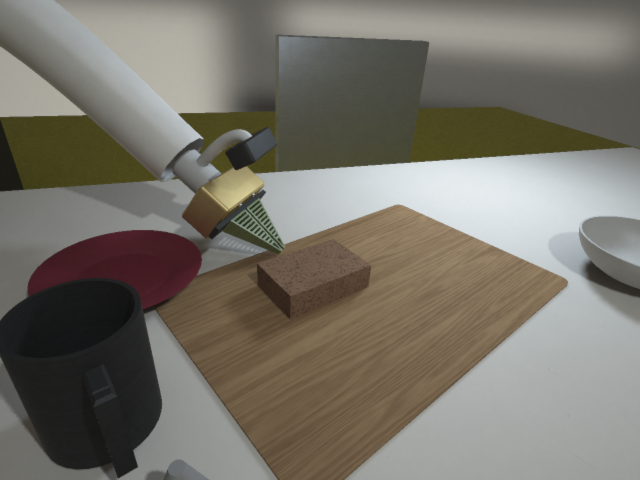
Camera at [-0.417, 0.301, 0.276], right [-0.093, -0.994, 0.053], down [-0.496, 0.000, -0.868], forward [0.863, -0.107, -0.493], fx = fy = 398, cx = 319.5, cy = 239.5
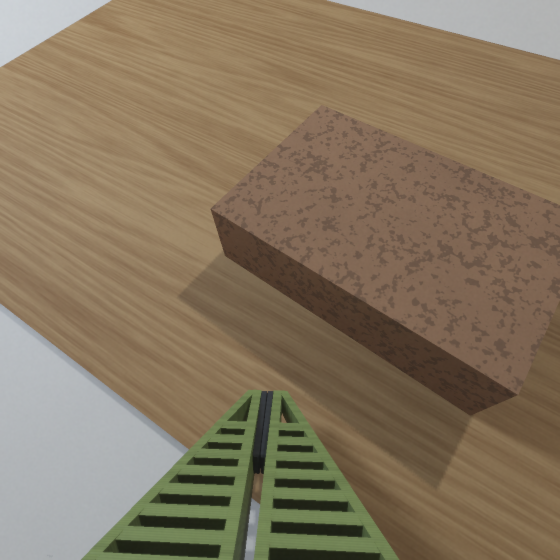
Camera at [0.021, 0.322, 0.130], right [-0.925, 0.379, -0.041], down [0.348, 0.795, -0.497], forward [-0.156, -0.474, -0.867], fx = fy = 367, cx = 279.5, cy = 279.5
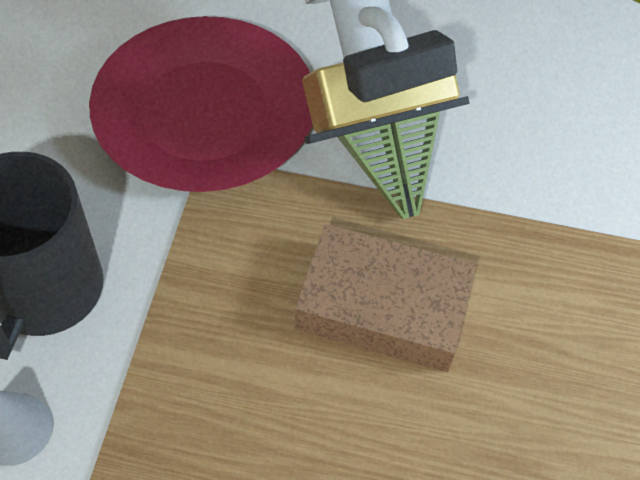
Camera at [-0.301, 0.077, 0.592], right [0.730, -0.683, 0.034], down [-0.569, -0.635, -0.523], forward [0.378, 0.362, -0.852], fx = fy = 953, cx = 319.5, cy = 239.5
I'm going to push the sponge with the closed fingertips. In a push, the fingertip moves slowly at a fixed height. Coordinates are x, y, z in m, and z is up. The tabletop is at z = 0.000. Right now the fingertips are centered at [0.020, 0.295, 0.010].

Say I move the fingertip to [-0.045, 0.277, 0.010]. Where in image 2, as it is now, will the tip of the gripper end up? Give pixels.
[412, 280]

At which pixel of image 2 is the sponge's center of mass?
[386, 240]

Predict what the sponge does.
It slides, and turns counterclockwise by about 25° (seen from above).
